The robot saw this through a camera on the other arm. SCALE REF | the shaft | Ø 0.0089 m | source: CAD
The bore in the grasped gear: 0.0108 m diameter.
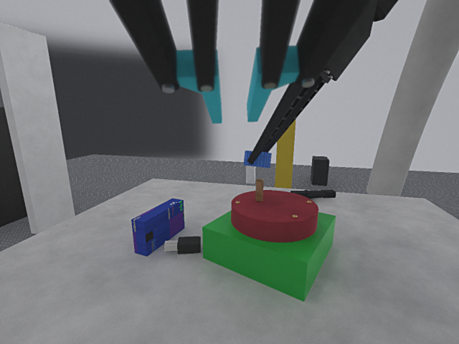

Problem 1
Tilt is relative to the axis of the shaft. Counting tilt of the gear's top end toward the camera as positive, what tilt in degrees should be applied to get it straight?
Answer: 11.8°

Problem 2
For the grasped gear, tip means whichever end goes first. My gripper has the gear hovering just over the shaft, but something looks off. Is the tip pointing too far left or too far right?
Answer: Too far left.

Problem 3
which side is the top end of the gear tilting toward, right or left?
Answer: right

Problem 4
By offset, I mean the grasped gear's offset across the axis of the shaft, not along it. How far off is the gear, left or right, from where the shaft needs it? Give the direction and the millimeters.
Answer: 3.9 mm left
